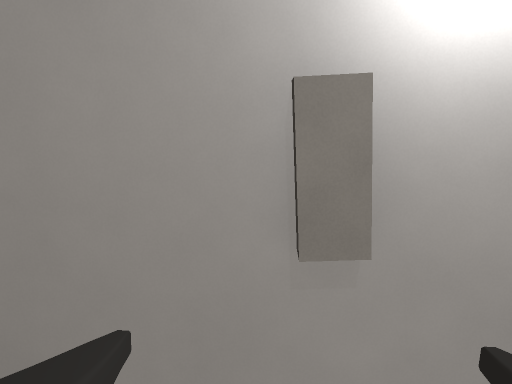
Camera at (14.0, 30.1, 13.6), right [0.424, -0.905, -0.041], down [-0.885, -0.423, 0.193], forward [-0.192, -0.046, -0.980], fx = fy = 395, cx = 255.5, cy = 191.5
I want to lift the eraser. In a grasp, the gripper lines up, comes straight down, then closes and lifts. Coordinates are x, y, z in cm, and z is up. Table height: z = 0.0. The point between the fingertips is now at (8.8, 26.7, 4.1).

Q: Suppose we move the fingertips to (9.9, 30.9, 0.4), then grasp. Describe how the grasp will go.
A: A finger hits the eraser on the way in.

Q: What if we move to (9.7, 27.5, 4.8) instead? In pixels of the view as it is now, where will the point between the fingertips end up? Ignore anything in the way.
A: (290, 322)

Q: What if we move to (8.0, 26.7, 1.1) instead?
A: (285, 316)

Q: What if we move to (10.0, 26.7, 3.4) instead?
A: (319, 299)

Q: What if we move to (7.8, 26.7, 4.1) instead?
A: (285, 379)

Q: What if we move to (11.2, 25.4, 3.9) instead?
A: (387, 289)

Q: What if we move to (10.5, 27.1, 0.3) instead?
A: (305, 241)

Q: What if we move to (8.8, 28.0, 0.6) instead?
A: (261, 275)
